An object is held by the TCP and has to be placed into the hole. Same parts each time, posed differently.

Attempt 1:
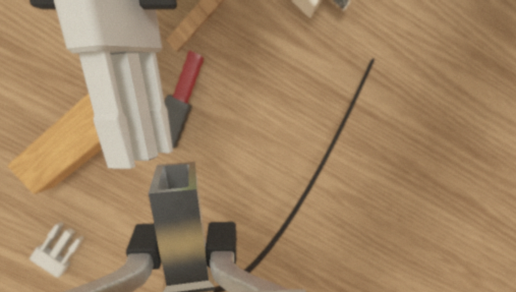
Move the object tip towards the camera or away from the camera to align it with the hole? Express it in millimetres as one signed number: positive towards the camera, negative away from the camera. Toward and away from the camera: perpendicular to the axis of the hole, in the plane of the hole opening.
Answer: 4.9

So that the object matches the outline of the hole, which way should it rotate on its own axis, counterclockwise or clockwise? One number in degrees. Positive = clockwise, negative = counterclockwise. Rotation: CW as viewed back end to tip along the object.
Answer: -28.9
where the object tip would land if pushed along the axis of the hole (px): x=145, y=174

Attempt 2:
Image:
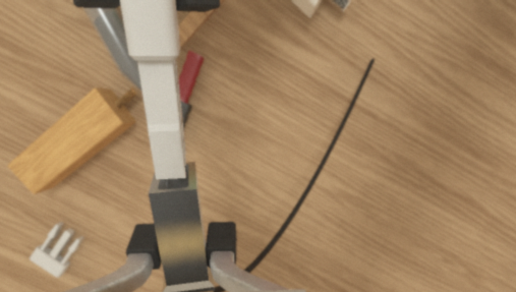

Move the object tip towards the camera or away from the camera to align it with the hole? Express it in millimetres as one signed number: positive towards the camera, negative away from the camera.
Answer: -2.2

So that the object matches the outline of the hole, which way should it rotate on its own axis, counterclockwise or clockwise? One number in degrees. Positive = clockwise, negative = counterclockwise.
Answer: -0.3
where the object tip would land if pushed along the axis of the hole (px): x=174, y=177

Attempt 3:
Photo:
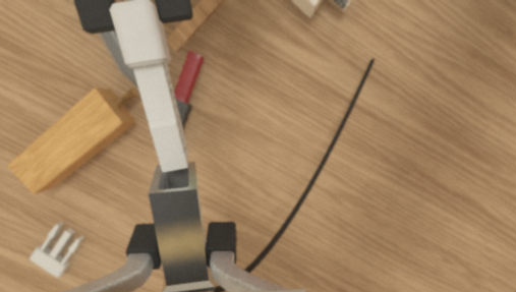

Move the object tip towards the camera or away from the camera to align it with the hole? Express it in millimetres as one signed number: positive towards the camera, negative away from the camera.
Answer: 10.8

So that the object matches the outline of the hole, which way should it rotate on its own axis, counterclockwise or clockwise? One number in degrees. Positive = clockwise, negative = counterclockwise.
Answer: 0.0
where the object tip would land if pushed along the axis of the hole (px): x=177, y=166

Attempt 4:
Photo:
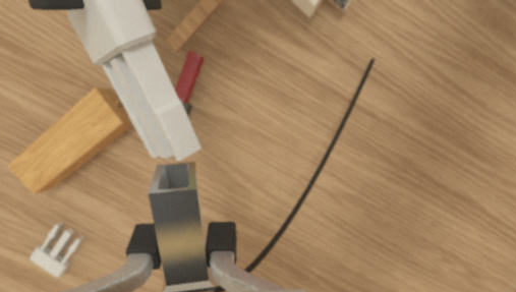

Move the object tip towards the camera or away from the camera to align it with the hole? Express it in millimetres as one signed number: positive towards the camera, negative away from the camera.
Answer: 2.4

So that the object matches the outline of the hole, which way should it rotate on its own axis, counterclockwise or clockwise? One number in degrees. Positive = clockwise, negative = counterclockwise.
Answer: 27.4
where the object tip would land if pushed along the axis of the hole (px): x=178, y=173

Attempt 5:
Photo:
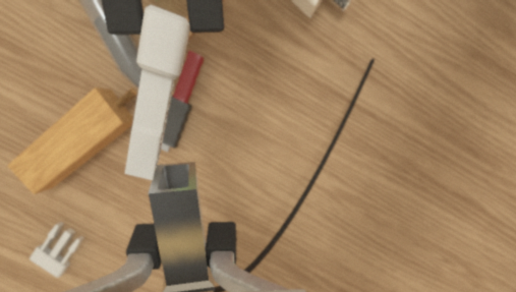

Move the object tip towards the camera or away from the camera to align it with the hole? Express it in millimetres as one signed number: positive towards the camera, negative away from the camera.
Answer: 8.6

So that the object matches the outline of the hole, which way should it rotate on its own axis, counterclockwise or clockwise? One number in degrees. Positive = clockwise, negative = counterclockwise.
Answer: 0.0
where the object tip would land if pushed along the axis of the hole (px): x=144, y=171

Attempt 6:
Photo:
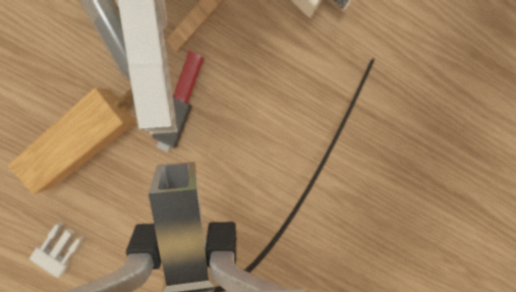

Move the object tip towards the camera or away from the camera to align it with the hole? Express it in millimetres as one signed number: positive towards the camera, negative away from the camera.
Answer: -5.1

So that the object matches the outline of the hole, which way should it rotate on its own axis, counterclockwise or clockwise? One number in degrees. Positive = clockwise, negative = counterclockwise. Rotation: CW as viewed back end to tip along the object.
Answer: 0.0
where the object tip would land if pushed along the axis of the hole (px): x=168, y=181
